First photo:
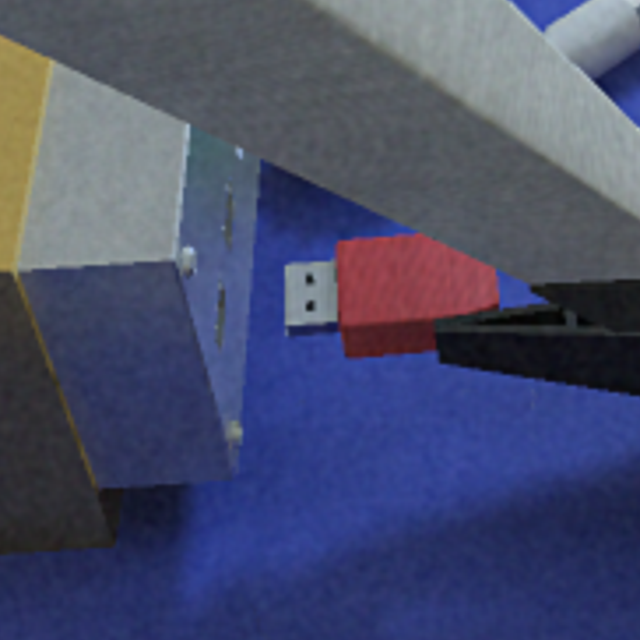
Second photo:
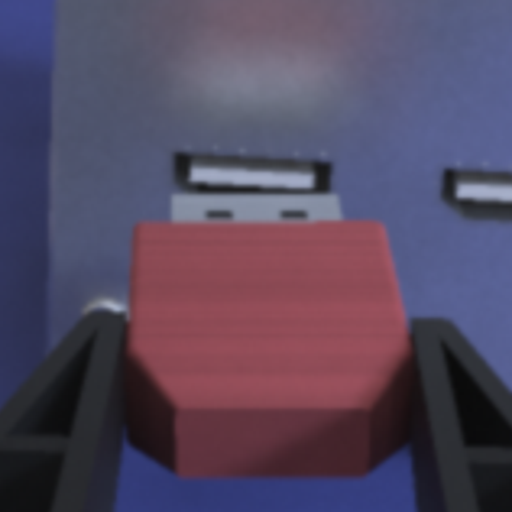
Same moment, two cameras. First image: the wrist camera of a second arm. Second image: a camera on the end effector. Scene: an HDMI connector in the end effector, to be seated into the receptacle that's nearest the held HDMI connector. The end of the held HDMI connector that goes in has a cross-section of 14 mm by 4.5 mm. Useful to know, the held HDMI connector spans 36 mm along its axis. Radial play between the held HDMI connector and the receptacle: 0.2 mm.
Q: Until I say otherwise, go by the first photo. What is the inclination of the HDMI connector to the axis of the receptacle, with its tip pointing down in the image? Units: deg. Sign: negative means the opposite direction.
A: 1.1
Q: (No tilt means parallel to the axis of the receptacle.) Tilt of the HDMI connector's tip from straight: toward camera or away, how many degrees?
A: Toward, 3.0°
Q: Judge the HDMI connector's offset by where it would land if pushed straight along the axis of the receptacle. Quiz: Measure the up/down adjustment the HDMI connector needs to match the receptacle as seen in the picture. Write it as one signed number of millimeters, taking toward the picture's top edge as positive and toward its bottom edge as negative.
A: -1.3 mm
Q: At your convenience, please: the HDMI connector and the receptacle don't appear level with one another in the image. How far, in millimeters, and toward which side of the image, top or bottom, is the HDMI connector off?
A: Toward the top, 1.3 mm
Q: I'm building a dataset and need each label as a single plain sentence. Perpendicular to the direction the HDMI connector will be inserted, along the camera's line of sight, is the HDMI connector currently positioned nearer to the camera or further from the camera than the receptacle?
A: It is positioned nearer to the camera.
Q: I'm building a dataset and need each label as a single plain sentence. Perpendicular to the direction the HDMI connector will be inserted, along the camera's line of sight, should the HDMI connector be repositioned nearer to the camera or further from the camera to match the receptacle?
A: It should be repositioned further from the camera.
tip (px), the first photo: (286,304)
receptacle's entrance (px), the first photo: (220,316)
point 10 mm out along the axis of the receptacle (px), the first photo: (280,312)
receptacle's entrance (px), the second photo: (251,181)
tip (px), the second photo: (254,217)
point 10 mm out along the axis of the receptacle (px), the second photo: (249,226)
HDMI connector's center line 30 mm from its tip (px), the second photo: (269,401)
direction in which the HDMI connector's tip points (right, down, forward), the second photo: [0.00, -0.35, 0.94]
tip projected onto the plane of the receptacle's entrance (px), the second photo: (255,166)
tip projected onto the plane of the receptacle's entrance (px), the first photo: (219,309)
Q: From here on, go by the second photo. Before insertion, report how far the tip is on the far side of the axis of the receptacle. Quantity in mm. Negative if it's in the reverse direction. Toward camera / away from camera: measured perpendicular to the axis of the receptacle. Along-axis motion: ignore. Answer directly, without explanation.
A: -1.5
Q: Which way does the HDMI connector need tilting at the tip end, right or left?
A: Right
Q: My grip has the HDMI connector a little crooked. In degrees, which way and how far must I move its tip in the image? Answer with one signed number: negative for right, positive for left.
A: -2.8°
